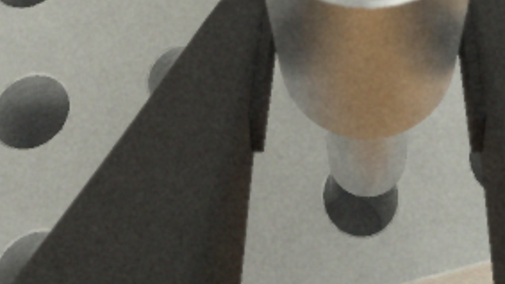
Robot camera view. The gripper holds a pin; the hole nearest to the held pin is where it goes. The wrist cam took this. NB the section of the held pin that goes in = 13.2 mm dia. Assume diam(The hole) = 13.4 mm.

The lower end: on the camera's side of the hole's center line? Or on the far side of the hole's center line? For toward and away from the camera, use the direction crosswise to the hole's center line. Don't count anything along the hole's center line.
Far side
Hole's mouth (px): (361, 194)
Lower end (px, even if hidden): (367, 157)
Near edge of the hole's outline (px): (349, 233)
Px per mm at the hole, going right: 5.7
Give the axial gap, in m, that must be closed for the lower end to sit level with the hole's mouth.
Can't tell exactly when looking along the axis: roughly 0.005 to 0.023 m. A look from the side would settle it.
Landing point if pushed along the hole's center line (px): (361, 176)
